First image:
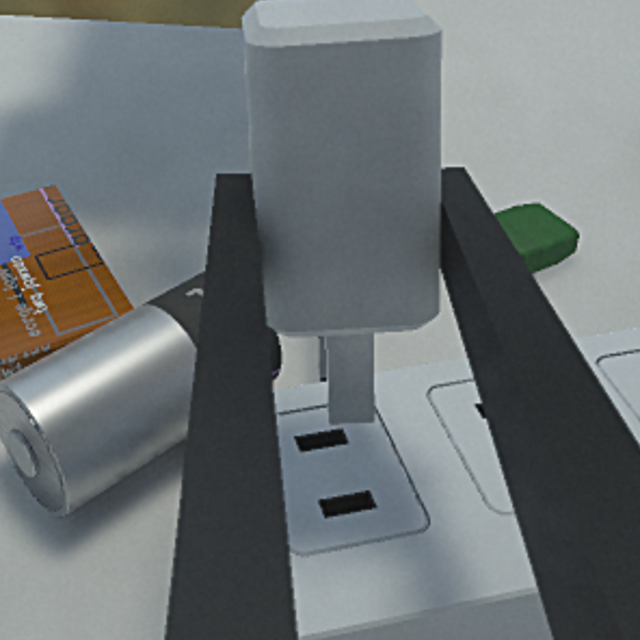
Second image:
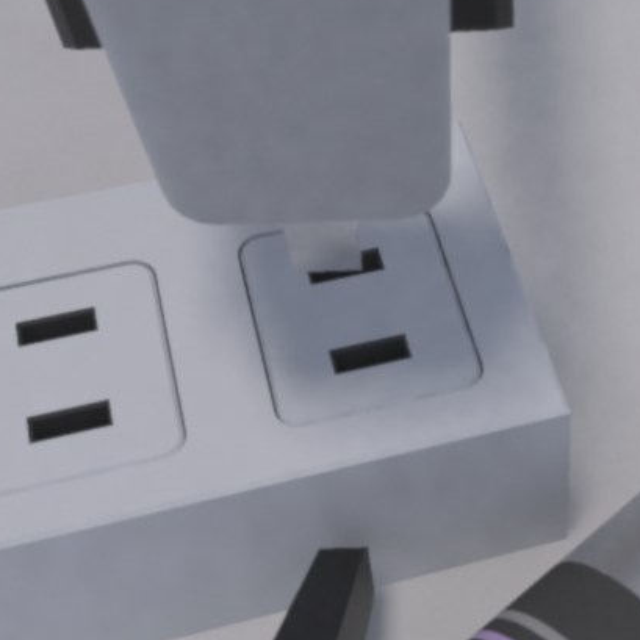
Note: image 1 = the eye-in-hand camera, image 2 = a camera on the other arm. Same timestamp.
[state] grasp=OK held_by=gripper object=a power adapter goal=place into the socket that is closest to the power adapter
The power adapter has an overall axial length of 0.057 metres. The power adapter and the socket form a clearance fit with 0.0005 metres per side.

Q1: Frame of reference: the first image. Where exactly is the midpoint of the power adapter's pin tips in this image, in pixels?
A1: [345, 397]

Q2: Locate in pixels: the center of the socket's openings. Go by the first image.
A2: [334, 471]

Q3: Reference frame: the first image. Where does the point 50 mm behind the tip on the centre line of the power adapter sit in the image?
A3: [336, 60]

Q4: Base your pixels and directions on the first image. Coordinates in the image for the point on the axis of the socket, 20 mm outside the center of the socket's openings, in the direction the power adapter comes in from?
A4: [340, 375]

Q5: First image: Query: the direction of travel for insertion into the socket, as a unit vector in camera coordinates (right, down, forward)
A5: [0.03, 0.84, 0.54]

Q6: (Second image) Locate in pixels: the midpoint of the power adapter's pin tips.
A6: [326, 206]

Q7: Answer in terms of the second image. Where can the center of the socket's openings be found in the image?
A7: [357, 309]

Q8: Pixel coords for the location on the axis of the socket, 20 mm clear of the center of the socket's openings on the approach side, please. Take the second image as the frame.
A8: [330, 167]

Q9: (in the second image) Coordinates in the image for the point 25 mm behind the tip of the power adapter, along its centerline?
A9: [293, 33]

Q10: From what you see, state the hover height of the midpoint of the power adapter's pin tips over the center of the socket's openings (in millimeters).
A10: 15.3 mm

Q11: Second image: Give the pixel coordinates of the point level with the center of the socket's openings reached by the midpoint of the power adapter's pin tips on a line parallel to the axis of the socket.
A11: [347, 311]

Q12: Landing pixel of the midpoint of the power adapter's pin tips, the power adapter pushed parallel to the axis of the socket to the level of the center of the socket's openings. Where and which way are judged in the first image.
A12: [340, 469]

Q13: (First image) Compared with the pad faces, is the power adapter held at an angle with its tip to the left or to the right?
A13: Right

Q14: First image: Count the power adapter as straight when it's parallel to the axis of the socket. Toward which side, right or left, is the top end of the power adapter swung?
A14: left

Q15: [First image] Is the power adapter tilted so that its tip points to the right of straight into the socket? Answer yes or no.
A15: yes

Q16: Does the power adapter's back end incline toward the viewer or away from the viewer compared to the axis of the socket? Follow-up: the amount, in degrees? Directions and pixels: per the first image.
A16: Away, 13 deg

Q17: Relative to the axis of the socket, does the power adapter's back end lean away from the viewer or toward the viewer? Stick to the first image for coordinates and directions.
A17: Away

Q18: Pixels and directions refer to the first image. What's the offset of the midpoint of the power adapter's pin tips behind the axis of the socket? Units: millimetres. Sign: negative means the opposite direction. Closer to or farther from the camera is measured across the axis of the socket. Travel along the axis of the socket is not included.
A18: 0.4

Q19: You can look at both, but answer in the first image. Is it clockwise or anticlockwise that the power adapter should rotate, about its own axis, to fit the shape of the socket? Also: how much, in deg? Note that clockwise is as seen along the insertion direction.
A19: Anticlockwise, 11 deg

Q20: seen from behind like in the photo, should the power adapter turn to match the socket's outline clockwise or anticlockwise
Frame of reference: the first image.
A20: anticlockwise

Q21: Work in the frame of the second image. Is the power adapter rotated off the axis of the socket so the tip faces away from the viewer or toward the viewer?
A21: Away

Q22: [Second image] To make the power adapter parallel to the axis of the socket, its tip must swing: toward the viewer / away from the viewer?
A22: Toward
